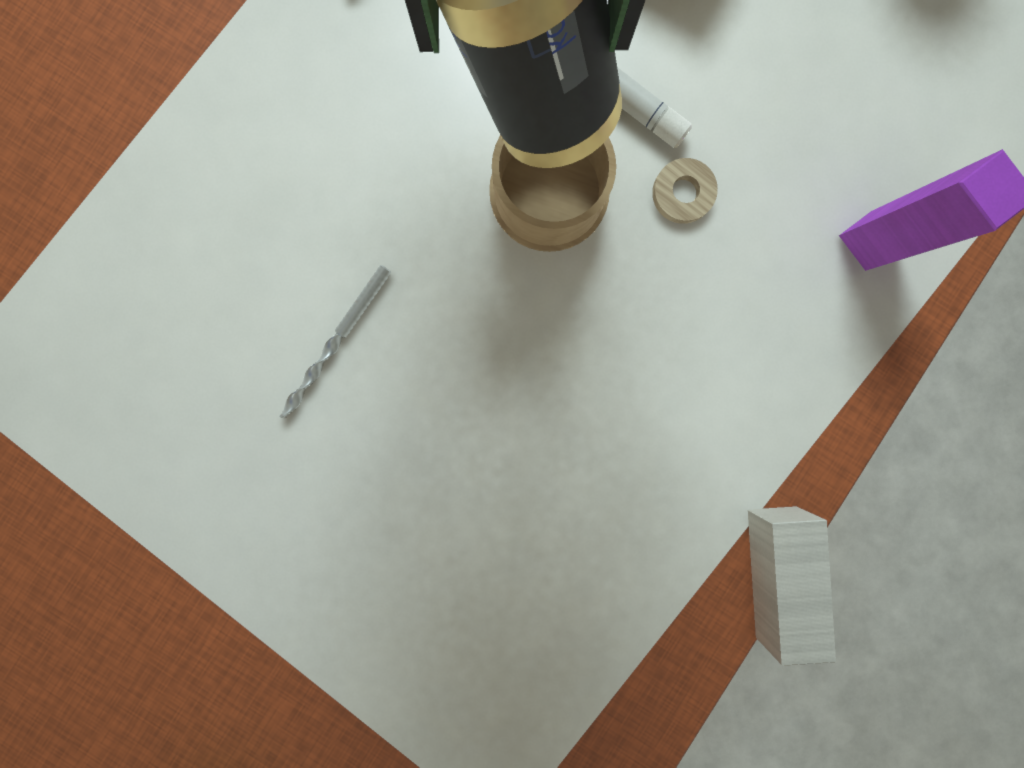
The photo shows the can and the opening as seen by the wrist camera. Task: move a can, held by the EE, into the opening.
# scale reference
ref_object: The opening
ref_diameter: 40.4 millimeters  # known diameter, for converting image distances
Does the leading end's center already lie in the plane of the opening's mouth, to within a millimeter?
no

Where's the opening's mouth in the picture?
(554, 166)

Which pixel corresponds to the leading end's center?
(561, 119)

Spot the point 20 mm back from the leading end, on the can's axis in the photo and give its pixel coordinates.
(545, 67)

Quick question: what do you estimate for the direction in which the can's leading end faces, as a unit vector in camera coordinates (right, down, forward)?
[0.30, 0.27, 0.91]

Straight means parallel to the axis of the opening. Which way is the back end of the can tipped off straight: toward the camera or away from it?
The back end is tipped away from the camera.

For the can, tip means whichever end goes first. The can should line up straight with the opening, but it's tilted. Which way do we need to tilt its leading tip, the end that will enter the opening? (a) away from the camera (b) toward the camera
a

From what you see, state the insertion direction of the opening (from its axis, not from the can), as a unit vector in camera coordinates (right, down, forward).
[-0.01, 0.01, 1.00]

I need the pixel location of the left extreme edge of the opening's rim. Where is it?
(499, 156)

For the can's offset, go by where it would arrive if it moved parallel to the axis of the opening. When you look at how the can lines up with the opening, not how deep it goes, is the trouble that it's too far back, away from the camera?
Yes

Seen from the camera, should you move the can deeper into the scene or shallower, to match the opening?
Shallower

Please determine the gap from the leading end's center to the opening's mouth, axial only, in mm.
23.3

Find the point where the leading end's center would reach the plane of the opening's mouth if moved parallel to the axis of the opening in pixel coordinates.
(555, 151)

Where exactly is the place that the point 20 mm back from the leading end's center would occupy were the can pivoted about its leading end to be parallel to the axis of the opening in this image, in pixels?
(567, 82)

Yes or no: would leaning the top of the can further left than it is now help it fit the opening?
no

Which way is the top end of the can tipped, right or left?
It's tipped left.
